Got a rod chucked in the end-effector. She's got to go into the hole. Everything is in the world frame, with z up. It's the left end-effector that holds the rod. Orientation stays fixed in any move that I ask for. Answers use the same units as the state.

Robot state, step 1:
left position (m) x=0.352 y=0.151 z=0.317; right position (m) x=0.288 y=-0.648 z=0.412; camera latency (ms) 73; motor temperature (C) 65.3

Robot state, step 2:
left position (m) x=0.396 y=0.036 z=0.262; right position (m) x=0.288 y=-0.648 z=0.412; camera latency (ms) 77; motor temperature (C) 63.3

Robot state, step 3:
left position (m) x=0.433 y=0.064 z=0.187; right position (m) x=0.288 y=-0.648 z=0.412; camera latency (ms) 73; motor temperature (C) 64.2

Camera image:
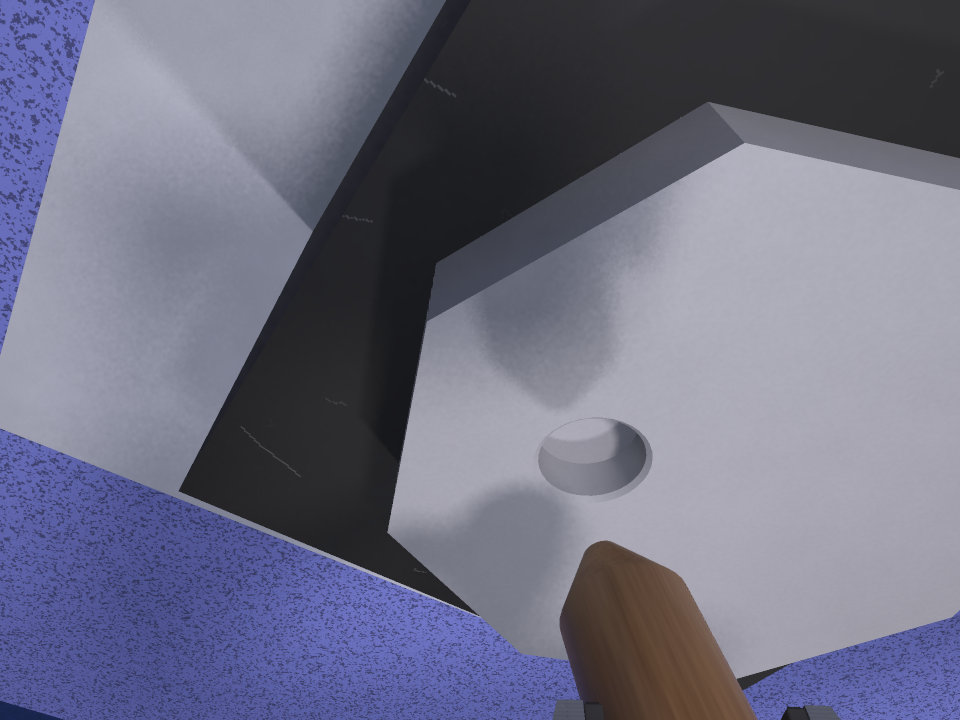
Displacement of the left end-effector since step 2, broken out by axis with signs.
x=0.037 y=0.028 z=-0.075

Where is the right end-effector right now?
x=0.288 y=-0.648 z=0.412

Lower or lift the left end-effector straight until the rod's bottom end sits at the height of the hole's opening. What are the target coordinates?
x=0.433 y=0.064 z=0.169

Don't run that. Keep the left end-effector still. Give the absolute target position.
x=0.433 y=0.064 z=0.187
